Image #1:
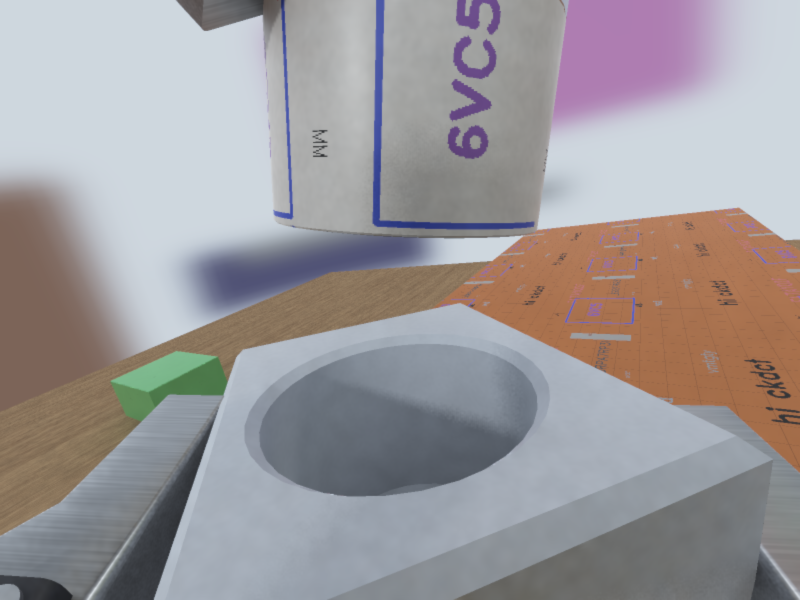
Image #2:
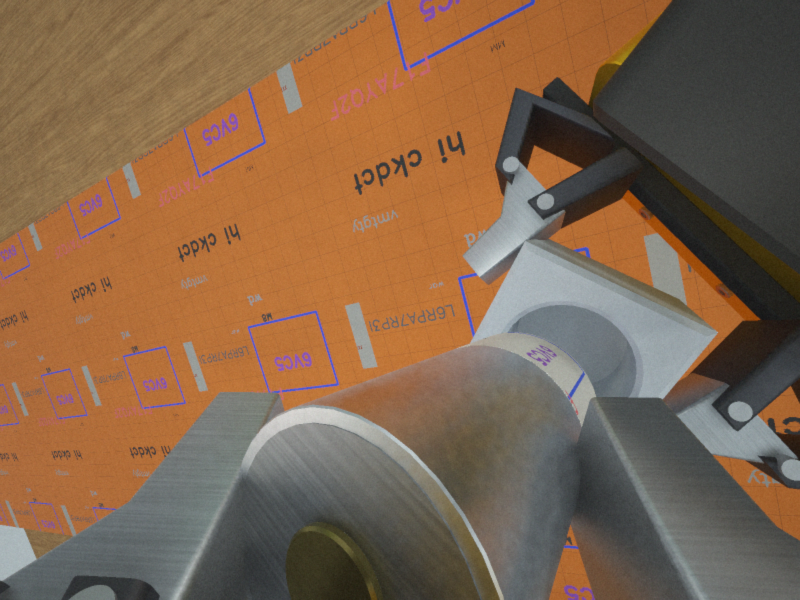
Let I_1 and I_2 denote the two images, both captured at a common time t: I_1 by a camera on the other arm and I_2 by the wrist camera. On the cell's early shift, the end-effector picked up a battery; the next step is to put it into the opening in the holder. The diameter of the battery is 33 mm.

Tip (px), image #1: [405, 224]
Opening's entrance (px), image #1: [395, 385]
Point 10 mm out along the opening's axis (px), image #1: [384, 309]
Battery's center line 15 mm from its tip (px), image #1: [410, 99]
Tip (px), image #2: [518, 403]
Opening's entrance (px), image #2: [562, 367]
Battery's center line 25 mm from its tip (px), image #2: [478, 442]
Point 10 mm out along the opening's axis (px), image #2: [559, 381]
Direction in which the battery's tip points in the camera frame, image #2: [0.54, -0.04, 0.84]
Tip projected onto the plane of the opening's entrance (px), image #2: [530, 374]
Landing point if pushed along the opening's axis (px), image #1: [421, 357]
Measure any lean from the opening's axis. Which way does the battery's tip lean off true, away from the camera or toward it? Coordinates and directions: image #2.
Away
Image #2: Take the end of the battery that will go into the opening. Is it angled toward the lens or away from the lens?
Away from the lens
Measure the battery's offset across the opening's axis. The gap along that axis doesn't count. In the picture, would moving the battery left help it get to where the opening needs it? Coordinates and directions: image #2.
No
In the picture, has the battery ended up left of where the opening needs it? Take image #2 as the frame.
Yes
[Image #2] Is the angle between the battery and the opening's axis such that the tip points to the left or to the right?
Right
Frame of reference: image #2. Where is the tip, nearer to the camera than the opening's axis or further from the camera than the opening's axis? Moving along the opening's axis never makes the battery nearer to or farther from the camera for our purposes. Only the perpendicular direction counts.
Further
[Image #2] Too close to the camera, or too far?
Too far.
